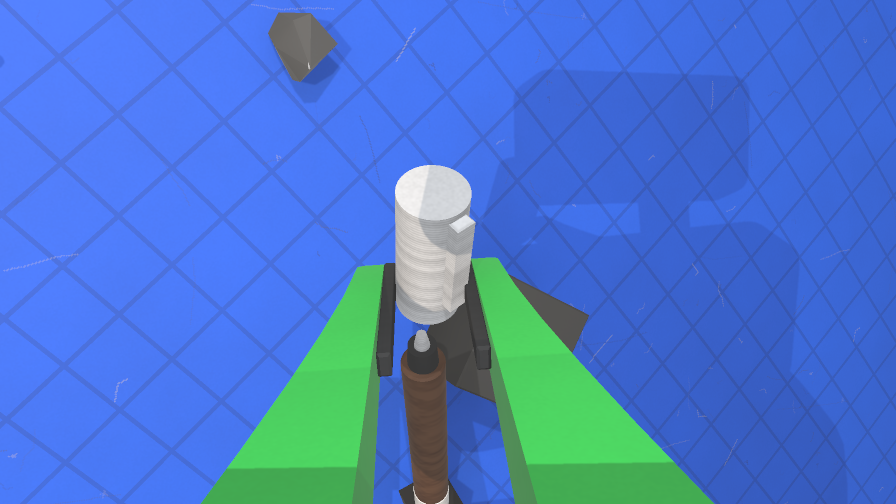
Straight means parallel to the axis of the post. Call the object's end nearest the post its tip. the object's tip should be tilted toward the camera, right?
yes
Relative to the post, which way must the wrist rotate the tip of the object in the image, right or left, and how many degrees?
Right, 3.4 degrees
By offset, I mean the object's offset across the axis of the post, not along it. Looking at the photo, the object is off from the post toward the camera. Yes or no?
Yes
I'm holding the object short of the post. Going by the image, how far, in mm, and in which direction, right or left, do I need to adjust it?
1.9 mm, left
